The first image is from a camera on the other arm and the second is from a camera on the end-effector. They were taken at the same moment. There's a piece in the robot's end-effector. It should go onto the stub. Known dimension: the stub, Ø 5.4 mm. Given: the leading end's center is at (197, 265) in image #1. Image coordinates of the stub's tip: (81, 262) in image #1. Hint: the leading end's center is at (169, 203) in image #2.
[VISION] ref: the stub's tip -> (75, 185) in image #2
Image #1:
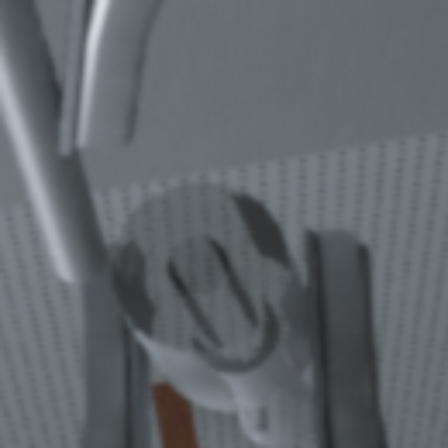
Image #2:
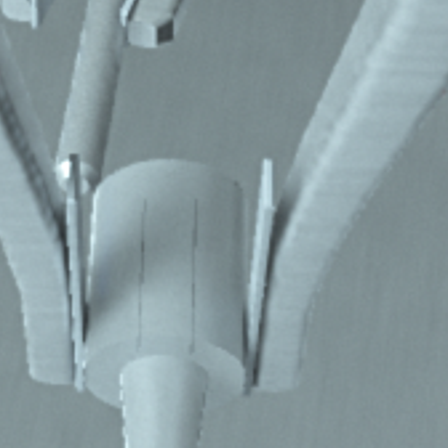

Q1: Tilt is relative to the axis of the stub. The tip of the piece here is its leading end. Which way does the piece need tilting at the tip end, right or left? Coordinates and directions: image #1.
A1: Right
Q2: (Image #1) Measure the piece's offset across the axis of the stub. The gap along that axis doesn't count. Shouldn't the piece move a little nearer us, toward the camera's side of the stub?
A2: No
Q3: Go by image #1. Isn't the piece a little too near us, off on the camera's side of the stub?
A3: Yes
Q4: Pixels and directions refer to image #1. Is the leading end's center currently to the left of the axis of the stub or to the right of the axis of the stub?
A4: Right
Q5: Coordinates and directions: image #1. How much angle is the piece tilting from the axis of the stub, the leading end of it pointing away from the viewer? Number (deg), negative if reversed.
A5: -7
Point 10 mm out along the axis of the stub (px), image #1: (95, 307)
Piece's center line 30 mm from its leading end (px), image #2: (162, 440)
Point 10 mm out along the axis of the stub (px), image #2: (63, 250)
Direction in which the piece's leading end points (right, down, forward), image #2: [0.05, -0.84, 0.53]
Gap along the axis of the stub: 1.5 mm
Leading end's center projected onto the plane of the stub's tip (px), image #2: (171, 193)
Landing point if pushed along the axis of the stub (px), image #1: (196, 258)
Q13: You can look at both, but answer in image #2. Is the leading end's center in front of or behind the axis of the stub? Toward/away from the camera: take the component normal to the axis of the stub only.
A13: In front
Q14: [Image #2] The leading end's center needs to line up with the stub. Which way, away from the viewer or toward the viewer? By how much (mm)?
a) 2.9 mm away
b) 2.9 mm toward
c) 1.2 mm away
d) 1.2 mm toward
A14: c
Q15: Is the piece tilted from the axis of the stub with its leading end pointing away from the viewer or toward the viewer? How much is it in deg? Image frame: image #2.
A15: Toward, 8°
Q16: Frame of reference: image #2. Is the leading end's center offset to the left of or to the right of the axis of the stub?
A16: Right
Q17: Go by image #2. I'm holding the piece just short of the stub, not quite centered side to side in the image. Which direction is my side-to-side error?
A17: Rightward.
